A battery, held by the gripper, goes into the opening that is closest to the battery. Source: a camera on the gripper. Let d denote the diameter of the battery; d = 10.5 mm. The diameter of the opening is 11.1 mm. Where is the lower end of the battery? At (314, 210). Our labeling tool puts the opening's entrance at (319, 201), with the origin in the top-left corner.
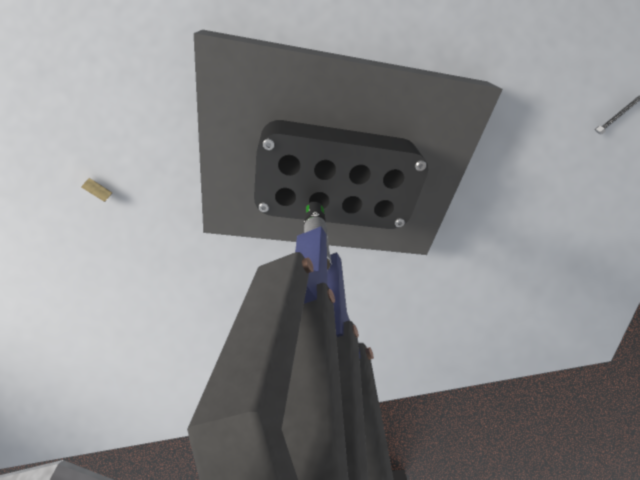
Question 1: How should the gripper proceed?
Move the battery 3.1 mm right and 1.6 mm toward the camera. Then push it straight in.
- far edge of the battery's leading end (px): (314, 218)
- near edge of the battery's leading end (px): (313, 201)
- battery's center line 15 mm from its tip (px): (315, 226)
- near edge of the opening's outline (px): (318, 191)
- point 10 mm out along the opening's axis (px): (320, 211)
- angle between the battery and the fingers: 4 degrees
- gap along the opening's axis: 6.3 mm
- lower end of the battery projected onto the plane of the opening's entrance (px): (313, 204)
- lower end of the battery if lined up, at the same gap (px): (319, 207)
